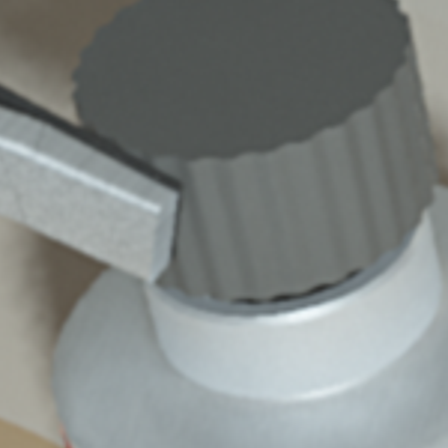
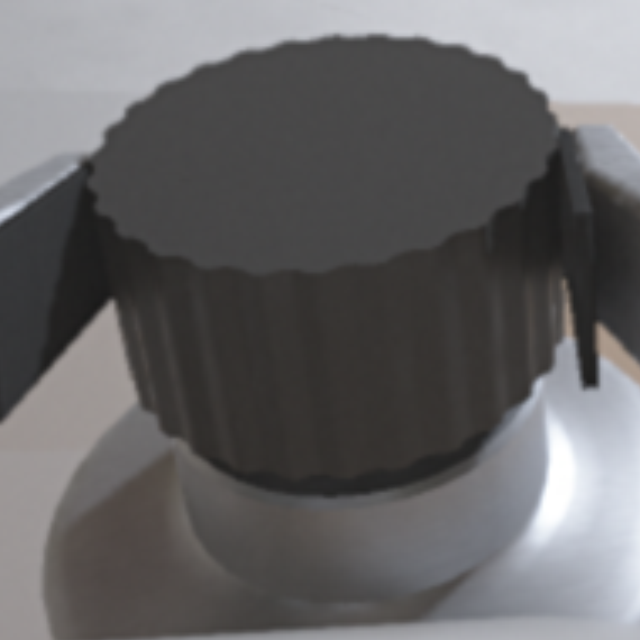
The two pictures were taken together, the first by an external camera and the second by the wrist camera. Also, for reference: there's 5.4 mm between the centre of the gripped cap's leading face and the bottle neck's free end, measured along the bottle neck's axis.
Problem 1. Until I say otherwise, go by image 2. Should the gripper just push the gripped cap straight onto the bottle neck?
Yes. It's lined up and straight, so slide it straight on.
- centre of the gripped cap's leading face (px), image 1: (273, 195)
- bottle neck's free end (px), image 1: (281, 227)
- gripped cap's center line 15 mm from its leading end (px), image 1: (252, 103)
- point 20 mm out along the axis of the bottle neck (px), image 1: (252, 106)
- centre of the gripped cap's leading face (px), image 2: (350, 326)
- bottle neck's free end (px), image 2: (355, 367)
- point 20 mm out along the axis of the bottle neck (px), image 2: (335, 206)
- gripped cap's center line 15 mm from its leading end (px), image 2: (334, 202)
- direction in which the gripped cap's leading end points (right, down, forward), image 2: [0.04, 0.87, 0.49]
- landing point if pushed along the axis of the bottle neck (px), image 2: (355, 367)
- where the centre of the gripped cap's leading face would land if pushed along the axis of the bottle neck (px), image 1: (281, 227)
